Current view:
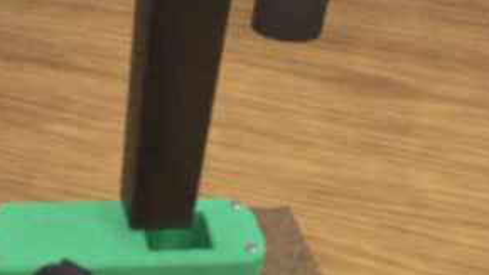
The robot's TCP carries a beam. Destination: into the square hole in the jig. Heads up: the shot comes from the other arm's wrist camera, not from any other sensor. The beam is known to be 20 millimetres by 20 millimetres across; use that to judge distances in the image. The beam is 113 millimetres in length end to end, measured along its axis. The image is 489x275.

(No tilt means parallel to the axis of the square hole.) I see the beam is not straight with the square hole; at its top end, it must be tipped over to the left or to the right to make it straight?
It must be tipped to the left.
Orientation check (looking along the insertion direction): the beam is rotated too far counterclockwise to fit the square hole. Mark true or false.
True
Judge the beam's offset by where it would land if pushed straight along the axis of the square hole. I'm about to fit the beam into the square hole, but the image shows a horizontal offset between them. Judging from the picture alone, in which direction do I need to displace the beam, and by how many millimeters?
Right, 7 mm.
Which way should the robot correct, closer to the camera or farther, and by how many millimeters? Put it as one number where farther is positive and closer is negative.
-2 mm
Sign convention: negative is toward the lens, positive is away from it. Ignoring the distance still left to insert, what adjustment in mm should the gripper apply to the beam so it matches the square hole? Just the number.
-2
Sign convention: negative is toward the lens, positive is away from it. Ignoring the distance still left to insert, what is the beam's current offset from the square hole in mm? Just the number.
2
